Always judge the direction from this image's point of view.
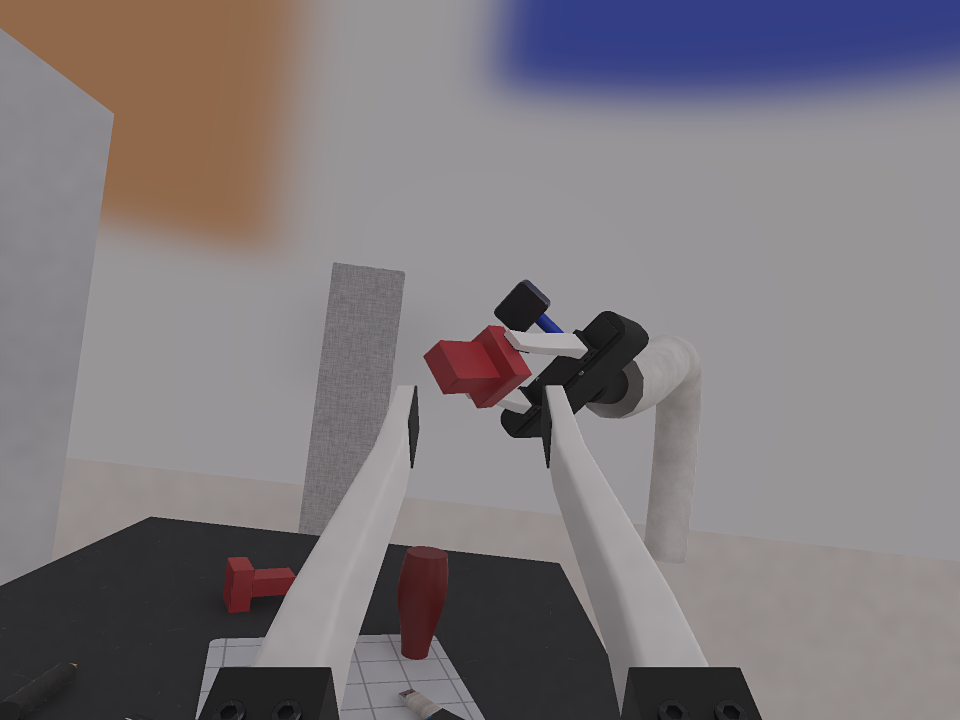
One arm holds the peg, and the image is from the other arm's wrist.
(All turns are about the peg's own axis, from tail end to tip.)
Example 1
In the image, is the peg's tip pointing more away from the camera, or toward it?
Toward
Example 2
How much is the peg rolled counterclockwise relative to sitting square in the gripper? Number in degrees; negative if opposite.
-8
